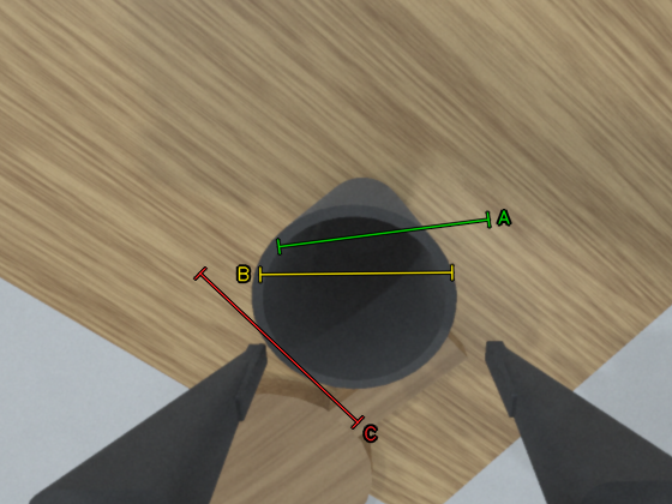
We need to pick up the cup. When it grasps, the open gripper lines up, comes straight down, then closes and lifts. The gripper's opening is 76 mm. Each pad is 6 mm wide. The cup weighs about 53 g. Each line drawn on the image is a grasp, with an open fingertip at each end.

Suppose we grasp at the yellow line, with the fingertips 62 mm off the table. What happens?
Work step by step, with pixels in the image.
Open fingertips: [260, 274] and [452, 272]
Way in: clear.
The fingers overlap it by 33 mm from their tips.
Width at the pads: 61 mm
Once gripped, the pads press on it about 10° from head-on.
Weight: about 53 g
Center of mass: [360, 248], 5 mm horizontally from the middle of where it's gripped
The pads can hold that.
Answer: It's held firmly, and lifts cleanly.
